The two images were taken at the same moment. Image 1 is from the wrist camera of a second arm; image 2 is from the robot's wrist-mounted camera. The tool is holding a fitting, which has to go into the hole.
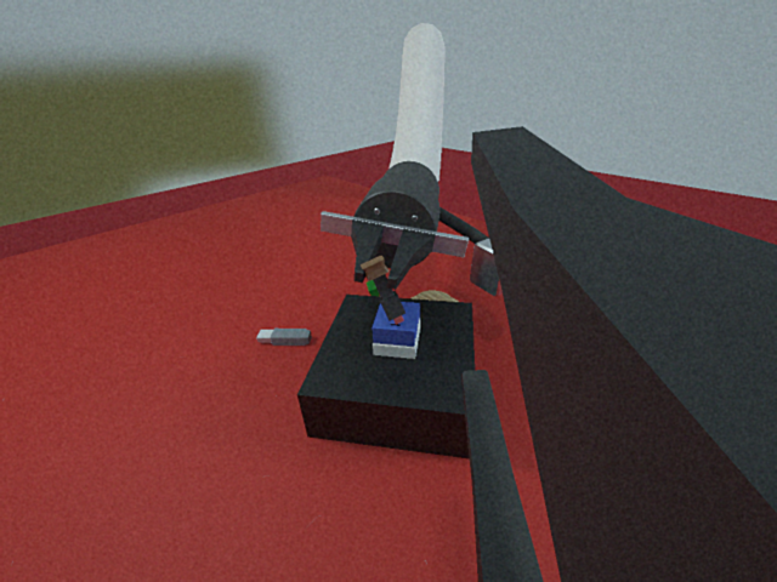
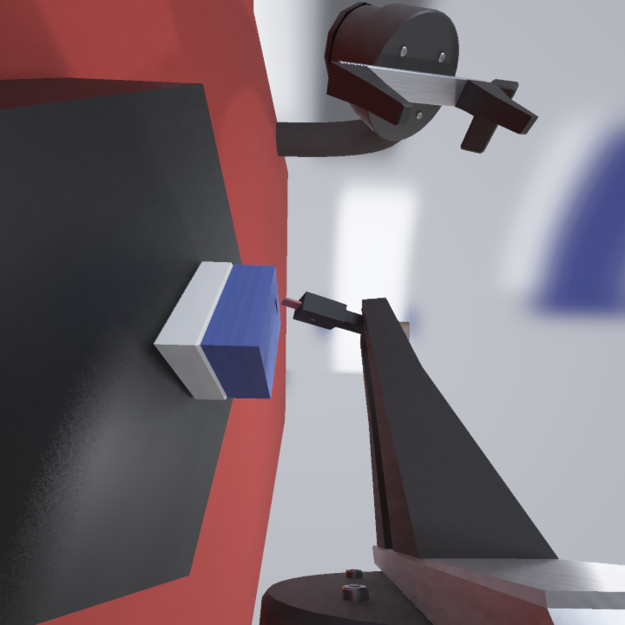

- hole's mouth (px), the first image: (395, 324)
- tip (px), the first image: (399, 322)
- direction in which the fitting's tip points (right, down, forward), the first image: [0.37, 0.83, 0.42]
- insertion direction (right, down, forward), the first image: [0.03, 0.85, 0.53]
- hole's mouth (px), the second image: (276, 306)
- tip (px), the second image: (282, 300)
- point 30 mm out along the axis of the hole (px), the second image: (348, 308)
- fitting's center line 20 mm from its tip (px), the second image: (327, 314)
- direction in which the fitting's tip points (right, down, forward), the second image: [-0.93, -0.28, -0.25]
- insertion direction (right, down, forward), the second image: [-1.00, -0.03, -0.02]
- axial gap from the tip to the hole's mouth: 2.7 mm
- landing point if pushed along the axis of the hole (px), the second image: (275, 300)
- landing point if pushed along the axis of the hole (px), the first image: (399, 325)
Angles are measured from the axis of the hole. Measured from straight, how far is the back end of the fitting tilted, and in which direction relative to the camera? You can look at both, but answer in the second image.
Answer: 14°, away from the camera
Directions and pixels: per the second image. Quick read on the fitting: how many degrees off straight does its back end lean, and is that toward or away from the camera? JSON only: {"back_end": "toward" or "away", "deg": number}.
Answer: {"back_end": "away", "deg": 14}
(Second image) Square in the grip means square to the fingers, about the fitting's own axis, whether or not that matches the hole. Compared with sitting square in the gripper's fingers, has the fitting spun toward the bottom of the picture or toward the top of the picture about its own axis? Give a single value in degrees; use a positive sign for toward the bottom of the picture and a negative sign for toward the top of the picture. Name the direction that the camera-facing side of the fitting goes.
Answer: 24
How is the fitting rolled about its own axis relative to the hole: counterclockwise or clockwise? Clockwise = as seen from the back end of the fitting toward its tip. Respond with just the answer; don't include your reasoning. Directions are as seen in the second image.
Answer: counterclockwise
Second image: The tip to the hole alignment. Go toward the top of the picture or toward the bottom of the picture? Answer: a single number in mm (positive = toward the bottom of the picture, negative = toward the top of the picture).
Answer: 2.4
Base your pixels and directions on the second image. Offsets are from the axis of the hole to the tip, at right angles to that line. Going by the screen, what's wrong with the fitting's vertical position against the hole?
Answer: It's high
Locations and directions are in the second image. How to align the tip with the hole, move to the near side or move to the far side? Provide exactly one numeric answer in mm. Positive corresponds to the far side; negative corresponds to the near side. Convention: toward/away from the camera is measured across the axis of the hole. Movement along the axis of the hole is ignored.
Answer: 2.5
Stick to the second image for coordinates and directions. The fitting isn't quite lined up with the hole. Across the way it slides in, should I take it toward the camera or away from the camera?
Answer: away
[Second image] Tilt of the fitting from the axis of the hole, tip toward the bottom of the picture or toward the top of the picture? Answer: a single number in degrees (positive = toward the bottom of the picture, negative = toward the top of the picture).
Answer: -15
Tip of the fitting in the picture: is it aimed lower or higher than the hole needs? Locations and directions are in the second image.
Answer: higher
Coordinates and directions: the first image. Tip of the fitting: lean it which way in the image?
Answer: Left
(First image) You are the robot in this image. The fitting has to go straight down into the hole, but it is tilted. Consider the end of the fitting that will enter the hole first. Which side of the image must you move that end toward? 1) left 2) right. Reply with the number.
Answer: 1
